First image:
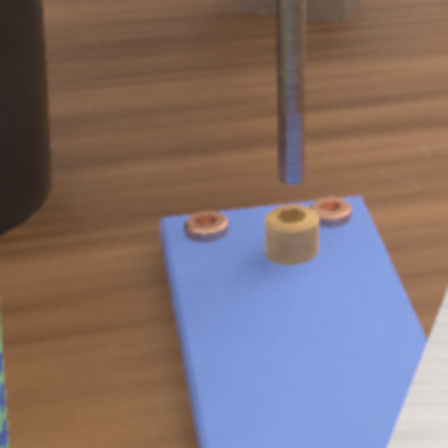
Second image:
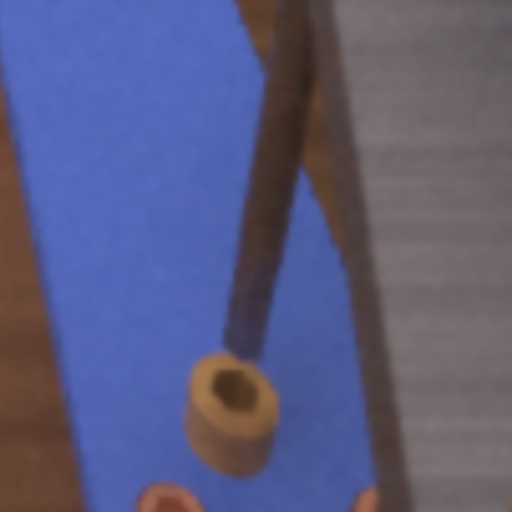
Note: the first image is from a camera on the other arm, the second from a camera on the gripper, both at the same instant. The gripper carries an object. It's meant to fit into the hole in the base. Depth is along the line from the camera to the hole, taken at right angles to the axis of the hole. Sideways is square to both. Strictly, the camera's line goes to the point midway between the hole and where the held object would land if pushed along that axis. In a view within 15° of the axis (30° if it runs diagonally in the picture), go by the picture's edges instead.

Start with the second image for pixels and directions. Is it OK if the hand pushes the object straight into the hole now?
Yes. It's lined up and straight, so slide it straight in.

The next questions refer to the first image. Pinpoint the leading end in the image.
[291, 180]

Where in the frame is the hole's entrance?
[291, 216]

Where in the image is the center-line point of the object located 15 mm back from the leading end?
[290, 72]

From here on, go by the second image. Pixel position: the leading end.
[242, 345]

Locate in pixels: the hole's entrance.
[234, 390]

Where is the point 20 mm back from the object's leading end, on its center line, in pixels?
[276, 155]

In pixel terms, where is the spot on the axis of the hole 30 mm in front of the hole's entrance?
[283, 105]

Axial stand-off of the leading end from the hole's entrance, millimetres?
5.1 mm

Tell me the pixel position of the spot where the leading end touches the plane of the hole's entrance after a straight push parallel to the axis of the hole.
[235, 390]

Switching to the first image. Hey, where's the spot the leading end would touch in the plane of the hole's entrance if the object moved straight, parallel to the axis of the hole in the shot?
[291, 216]
